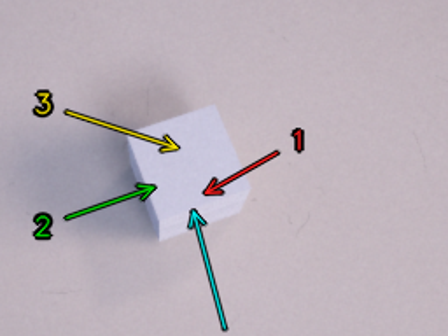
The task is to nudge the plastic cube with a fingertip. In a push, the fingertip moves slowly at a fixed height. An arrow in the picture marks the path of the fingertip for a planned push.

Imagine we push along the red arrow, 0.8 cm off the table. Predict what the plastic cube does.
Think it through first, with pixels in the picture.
The push goes from (277, 152) to (205, 193).
In the picture, it goes mostly left.
The center of mass is at (185, 175). Projected to the push's height, it's at (185, 180).
The push's line passes below the center of mass.
Pushing left, below the center of mass, turns it clockwise.
Answer: It slides, and turns clockwise by about 45° (seen from above).
